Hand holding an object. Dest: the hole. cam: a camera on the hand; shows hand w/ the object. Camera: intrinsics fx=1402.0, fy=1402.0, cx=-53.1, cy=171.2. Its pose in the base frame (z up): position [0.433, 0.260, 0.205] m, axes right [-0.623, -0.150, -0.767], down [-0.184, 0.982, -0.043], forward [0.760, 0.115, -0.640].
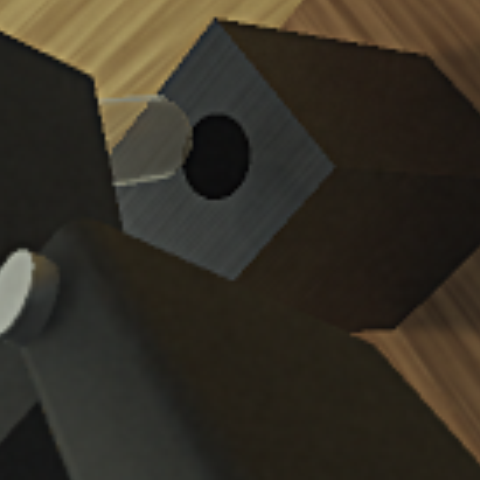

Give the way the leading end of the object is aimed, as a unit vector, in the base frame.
[0.17, -0.10, -0.98]
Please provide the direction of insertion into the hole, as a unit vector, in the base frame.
[0.00, 0.00, -1.00]
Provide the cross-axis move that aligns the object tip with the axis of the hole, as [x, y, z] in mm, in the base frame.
[0.1, 1.7, 0.0]
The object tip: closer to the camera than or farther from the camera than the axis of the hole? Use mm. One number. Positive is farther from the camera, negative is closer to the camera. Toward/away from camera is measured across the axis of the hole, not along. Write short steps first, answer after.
Leading end at (158, 136), hole at (215, 156)
Gap along the axis ≈ 9.9 mm
Pushed straight in, it lands at (218, 142)
Its miss has a component of 2.2 px closer to the camera
Scale that way ≈ 7.15 px/mm
Offset = 2.2 / 7.15 = 0.3 mm
Answer: -0.3
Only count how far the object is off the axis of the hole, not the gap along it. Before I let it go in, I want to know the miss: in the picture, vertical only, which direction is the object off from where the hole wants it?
Up
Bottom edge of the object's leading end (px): (157, 174)
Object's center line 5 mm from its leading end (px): (132, 140)
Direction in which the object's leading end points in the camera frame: [0.66, -0.08, 0.75]
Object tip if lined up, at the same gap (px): (155, 152)
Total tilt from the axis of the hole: 11°
